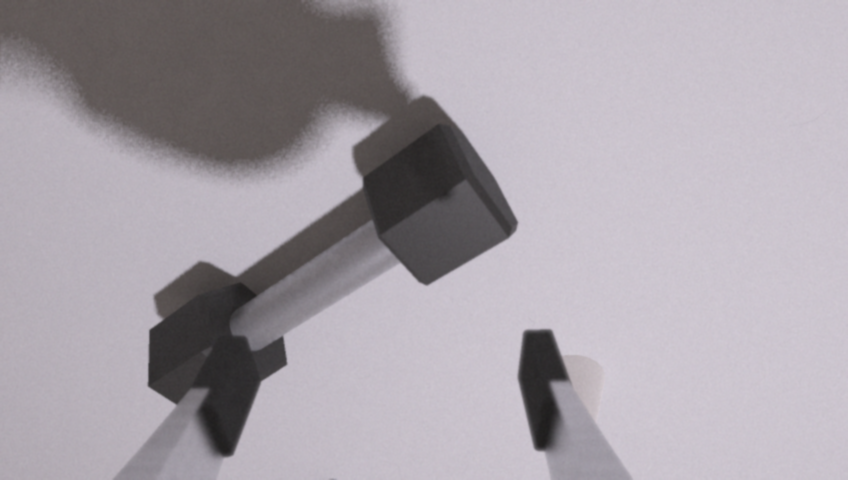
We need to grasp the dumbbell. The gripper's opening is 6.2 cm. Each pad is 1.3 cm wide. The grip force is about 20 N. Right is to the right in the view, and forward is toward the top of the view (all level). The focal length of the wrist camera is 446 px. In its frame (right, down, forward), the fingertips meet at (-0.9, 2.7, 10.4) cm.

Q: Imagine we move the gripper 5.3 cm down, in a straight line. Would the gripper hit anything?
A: No.

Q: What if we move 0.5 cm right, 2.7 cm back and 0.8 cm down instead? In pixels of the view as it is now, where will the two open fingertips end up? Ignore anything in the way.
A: (301, 405) and (521, 401)

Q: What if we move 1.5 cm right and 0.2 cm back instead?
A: (319, 365) and (581, 360)

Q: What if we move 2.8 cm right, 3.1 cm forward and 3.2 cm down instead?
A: (380, 181) and (619, 175)

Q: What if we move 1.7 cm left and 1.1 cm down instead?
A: (203, 328) and (446, 323)
